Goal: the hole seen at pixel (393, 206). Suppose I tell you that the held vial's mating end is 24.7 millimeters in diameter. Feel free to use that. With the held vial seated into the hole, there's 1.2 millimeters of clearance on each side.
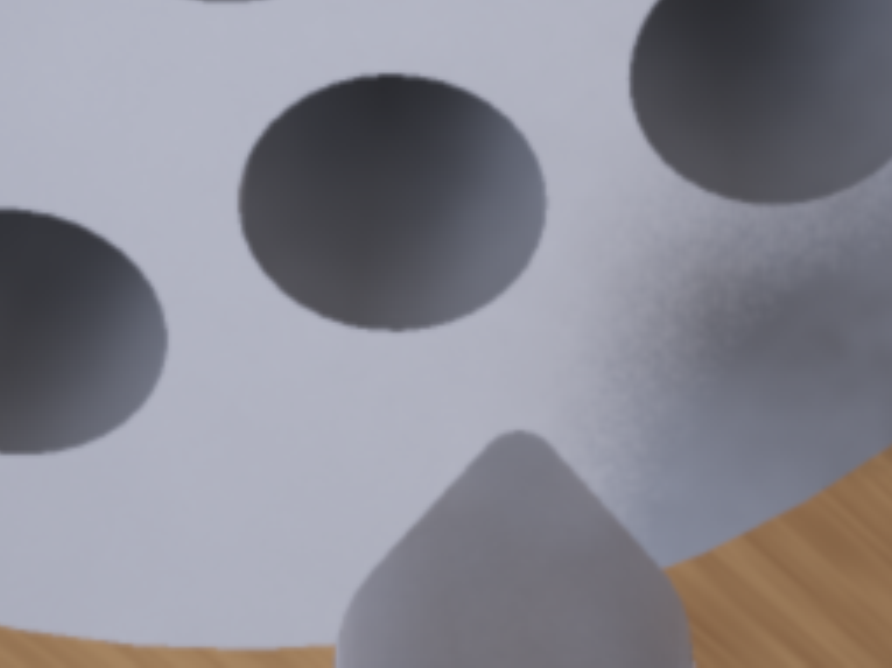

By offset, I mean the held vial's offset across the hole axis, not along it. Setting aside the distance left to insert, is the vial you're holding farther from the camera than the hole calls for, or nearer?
Farther
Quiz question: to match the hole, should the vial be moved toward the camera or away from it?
Toward it
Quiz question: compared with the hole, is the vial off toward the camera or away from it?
Away from it
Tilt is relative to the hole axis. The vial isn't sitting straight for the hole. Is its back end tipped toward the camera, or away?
Toward
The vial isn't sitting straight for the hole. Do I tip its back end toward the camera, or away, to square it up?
Away
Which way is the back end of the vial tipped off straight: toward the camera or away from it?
The back end is tipped toward the camera.
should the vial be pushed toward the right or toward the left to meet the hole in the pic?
toward the left
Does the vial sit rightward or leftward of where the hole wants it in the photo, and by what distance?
Rightward, 11.6 mm
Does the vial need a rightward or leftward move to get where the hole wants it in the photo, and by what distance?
Leftward, 11.6 mm
